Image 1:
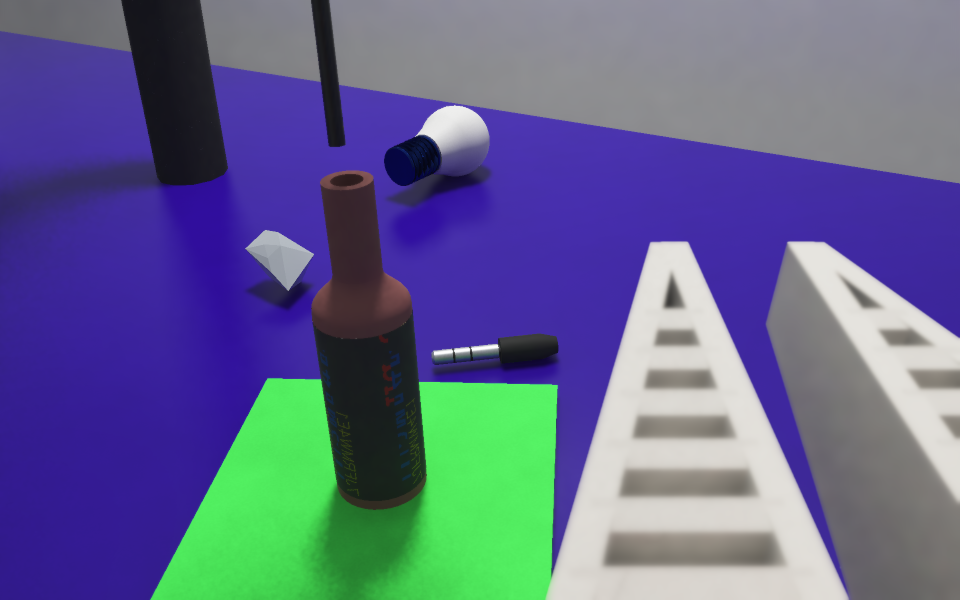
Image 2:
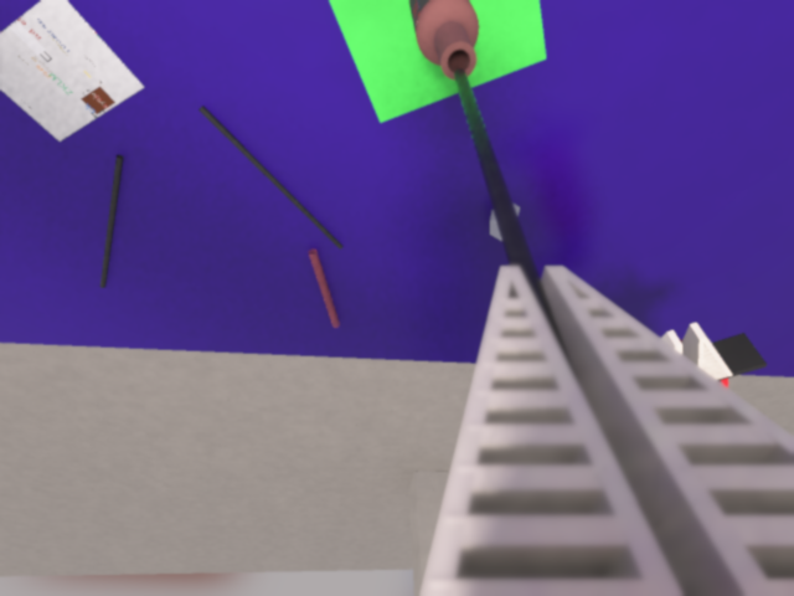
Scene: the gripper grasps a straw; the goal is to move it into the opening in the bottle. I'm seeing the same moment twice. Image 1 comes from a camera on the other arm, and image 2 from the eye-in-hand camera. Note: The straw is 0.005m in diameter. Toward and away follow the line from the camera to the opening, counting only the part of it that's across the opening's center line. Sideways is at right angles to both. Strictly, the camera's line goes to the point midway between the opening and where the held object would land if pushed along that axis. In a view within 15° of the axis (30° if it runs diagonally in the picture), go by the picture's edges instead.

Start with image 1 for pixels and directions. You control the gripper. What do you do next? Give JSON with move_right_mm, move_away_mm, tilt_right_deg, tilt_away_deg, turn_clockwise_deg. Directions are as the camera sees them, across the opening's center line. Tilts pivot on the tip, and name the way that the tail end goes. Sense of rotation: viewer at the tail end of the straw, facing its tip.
{"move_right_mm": 1.6, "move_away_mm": 0.6, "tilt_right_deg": 0, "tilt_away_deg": -4, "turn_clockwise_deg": 0}
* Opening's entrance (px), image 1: [346, 180]
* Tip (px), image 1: [337, 144]
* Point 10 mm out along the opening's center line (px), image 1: [343, 148]
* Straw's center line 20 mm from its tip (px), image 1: [329, 75]
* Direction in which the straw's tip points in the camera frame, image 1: [0.05, 0.91, 0.42]
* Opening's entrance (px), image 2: [458, 61]
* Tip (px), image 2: [459, 74]
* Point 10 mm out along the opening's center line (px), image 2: [461, 69]
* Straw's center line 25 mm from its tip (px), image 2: [466, 94]
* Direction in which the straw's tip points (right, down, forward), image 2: [0.00, -0.67, 0.74]
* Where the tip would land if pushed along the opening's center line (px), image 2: [456, 65]
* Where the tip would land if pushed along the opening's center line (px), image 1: [341, 181]

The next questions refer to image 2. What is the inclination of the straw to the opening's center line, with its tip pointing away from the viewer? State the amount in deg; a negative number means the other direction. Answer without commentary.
4
